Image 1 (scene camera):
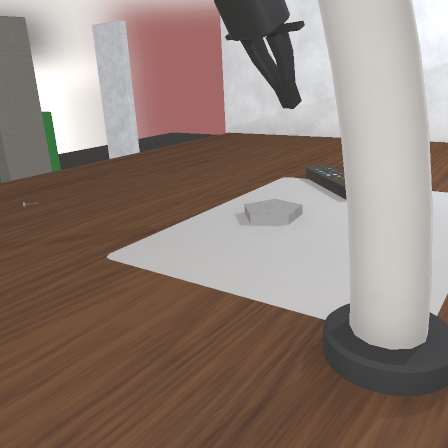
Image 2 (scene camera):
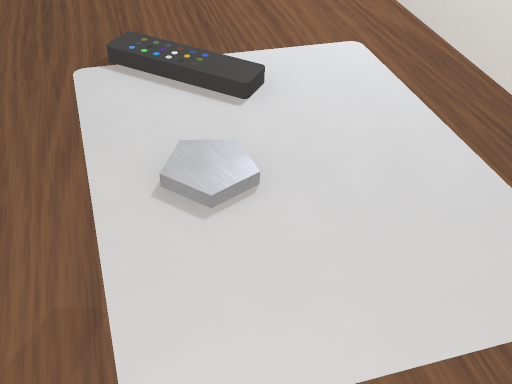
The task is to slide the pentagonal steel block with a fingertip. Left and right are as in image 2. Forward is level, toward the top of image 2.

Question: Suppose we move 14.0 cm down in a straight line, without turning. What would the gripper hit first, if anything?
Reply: The pentagonal steel block
